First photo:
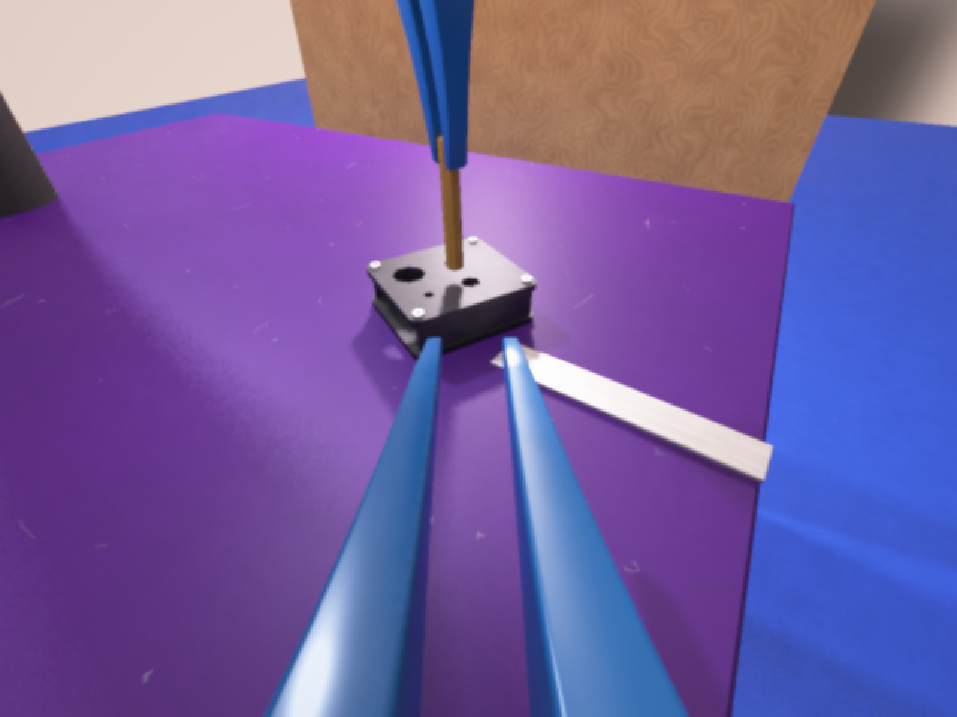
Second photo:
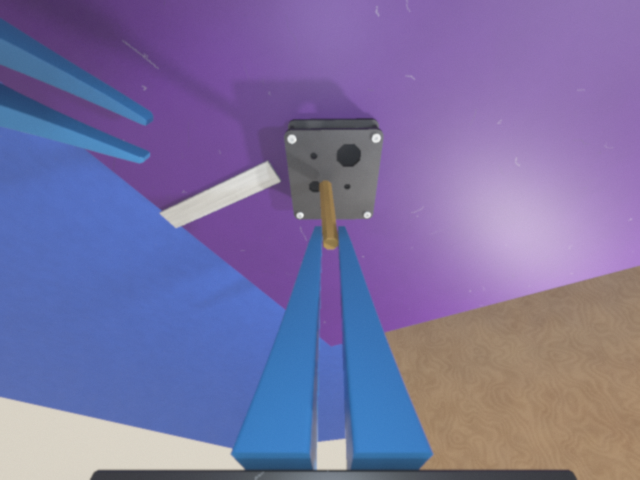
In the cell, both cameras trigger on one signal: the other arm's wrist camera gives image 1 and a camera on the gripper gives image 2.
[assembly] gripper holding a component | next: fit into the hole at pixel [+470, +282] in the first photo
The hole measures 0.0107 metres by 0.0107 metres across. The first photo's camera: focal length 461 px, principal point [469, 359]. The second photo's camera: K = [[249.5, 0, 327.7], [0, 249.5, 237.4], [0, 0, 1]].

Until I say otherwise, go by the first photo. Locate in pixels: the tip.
[455, 267]
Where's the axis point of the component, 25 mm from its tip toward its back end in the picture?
[452, 224]
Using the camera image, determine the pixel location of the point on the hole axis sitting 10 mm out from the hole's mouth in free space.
[470, 266]
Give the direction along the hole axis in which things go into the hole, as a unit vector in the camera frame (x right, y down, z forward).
[0.01, 0.77, 0.63]
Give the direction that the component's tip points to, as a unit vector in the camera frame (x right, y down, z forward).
[0.04, 0.80, 0.59]
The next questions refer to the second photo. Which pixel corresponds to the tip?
[325, 185]
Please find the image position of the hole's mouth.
[315, 187]
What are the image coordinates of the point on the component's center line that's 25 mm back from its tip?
[327, 203]
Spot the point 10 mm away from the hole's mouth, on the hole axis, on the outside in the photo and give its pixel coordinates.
[314, 193]
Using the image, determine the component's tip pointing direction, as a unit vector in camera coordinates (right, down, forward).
[-0.06, -0.67, 0.74]
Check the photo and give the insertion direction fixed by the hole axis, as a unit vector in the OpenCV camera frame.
[0.00, -0.66, 0.75]
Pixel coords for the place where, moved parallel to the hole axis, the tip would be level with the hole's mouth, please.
[325, 181]
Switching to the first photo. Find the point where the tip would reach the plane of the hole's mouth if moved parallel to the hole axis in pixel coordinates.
[455, 278]
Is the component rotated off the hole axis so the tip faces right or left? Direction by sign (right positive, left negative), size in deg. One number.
1
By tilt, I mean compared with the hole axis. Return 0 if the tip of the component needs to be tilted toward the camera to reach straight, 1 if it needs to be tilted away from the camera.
1
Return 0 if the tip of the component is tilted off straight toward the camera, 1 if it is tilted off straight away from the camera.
0
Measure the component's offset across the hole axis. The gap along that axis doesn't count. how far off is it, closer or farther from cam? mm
farther, 4.9 mm
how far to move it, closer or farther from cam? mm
closer, 4.9 mm
